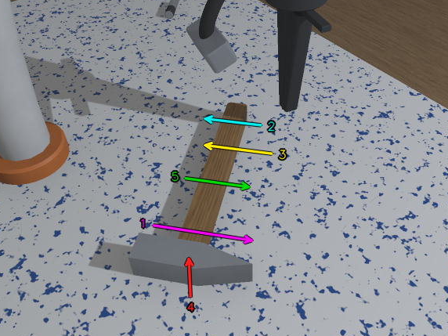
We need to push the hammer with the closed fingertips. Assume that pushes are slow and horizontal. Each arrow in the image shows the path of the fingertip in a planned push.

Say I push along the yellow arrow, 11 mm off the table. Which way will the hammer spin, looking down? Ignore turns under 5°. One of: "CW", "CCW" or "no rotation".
CCW

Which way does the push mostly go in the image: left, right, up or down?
left

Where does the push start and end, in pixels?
From (271, 153) to (205, 145)
